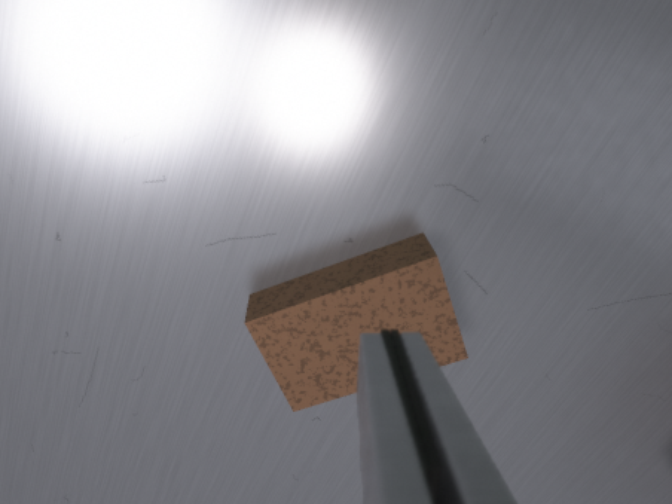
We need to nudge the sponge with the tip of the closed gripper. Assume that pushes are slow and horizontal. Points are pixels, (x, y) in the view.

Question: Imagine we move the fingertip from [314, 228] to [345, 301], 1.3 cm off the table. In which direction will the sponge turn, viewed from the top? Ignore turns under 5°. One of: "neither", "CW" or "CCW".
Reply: neither
